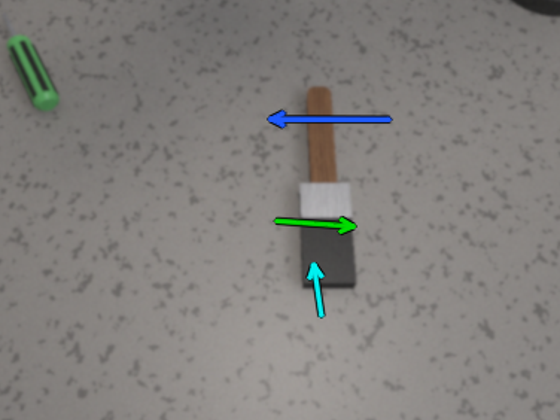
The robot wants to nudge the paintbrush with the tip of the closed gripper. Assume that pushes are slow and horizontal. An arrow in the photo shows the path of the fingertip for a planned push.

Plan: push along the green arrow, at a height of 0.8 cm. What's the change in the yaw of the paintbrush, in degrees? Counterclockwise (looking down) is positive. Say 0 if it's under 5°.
29
